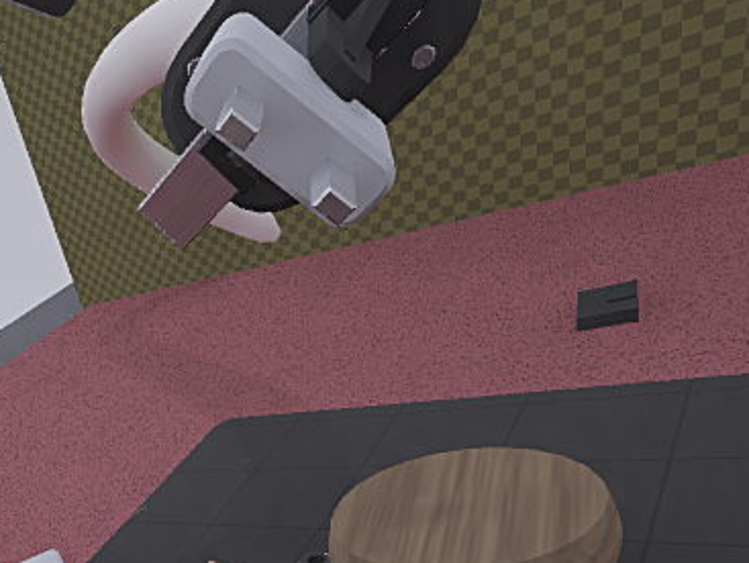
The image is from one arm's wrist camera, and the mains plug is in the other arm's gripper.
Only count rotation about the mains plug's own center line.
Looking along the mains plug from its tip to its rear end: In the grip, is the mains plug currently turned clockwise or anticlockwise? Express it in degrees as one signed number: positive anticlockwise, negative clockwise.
5.2
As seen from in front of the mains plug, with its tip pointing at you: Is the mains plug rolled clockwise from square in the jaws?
No
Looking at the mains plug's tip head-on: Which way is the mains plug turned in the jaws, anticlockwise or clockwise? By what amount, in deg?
5.2° anticlockwise
